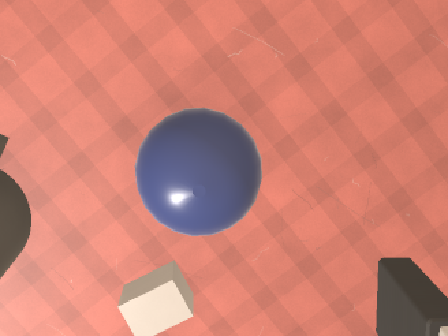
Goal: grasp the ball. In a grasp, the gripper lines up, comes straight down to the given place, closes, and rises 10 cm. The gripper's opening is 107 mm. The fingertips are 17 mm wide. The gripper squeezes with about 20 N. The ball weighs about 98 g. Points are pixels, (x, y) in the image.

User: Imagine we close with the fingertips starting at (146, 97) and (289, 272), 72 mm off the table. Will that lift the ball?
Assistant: No.
